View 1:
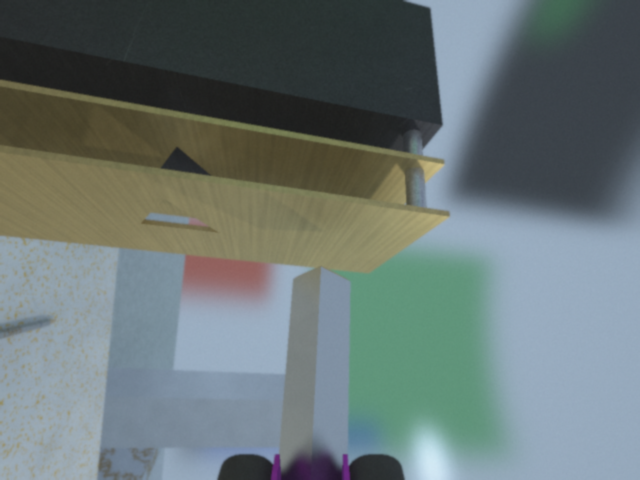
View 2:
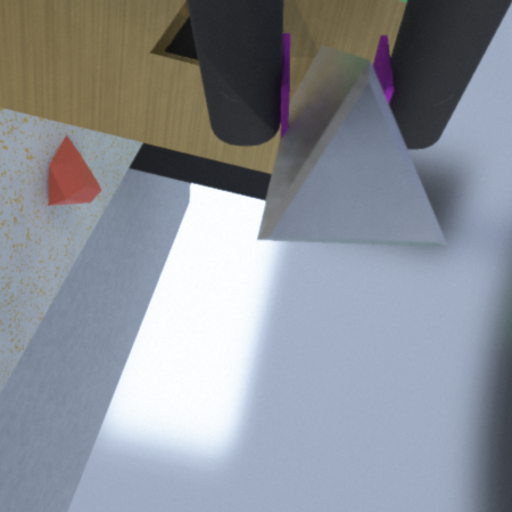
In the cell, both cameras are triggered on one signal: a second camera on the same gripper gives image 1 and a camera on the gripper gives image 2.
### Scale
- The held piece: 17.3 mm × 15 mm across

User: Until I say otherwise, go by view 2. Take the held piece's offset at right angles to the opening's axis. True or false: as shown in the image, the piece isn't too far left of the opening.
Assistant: True

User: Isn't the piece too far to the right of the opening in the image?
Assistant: Yes

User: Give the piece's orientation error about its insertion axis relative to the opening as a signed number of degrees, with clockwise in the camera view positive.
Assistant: -12°

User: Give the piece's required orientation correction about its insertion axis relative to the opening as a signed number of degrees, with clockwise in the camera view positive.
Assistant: 12°

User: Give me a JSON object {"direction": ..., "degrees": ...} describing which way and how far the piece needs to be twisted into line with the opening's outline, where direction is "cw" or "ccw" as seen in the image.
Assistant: {"direction": "cw", "degrees": 12}

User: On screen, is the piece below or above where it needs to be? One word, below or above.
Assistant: below

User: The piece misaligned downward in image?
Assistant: Yes
